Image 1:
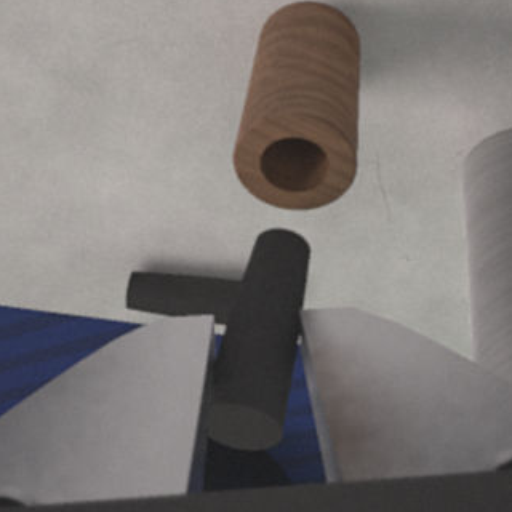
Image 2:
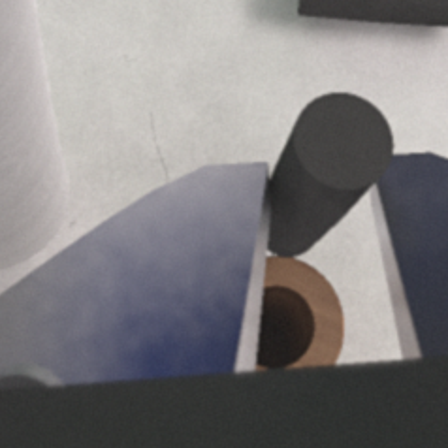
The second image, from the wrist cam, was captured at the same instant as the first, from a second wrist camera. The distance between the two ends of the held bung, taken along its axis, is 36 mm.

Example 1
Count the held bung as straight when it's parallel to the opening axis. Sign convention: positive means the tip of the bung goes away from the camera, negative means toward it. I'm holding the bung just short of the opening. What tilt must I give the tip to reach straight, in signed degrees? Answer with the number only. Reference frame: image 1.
4

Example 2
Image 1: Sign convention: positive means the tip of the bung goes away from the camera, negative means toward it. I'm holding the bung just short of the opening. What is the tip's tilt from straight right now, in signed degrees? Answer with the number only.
-4

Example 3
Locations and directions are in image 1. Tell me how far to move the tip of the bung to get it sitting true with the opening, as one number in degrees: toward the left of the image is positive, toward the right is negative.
5°

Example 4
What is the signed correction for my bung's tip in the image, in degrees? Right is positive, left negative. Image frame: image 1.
-5°

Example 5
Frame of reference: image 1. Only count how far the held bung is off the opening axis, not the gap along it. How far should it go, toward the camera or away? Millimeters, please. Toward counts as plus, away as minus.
+14 mm

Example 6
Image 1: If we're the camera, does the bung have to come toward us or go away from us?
toward us
